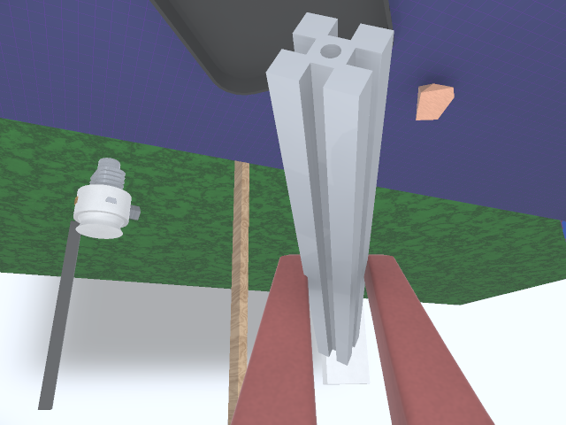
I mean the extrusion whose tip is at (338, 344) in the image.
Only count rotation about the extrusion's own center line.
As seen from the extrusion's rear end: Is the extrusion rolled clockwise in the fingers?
yes
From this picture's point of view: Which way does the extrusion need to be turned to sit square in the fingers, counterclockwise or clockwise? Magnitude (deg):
counterclockwise, 26°
